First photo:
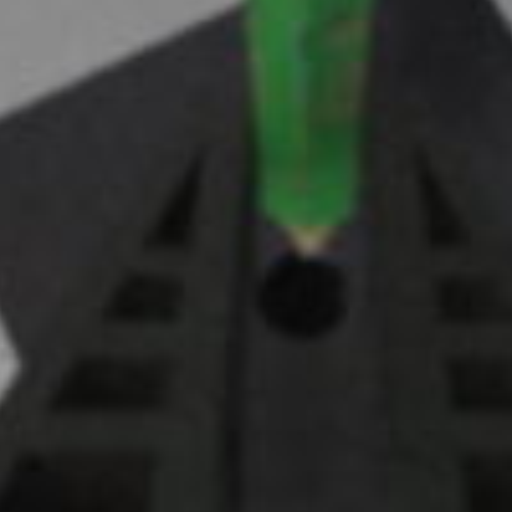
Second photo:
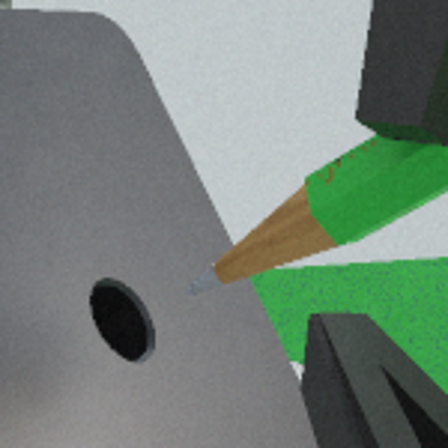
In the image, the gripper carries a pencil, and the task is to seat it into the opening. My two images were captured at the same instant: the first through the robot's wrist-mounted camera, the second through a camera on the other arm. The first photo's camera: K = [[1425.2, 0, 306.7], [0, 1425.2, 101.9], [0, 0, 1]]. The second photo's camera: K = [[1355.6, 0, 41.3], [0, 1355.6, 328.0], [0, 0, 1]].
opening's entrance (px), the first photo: (302, 292)
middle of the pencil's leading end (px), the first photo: (309, 249)
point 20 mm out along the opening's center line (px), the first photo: (301, 240)
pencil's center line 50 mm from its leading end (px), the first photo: (309, 57)
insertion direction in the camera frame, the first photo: [0.00, 0.38, 0.93]
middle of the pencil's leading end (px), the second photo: (188, 292)
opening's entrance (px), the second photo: (123, 320)
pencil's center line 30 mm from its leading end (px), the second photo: (410, 164)
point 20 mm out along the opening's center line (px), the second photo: (252, 245)
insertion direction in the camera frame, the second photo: [-0.67, 0.41, 0.61]
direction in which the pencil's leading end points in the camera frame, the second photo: [-0.67, 0.41, 0.61]
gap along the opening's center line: 10.8 mm
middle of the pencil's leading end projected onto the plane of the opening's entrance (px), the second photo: (120, 331)
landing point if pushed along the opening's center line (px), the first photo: (309, 276)
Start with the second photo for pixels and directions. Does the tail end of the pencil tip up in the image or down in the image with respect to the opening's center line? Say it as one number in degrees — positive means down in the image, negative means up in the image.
0
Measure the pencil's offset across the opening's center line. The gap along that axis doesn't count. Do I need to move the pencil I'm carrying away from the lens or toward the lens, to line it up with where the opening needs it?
I need to move it away from the lens.
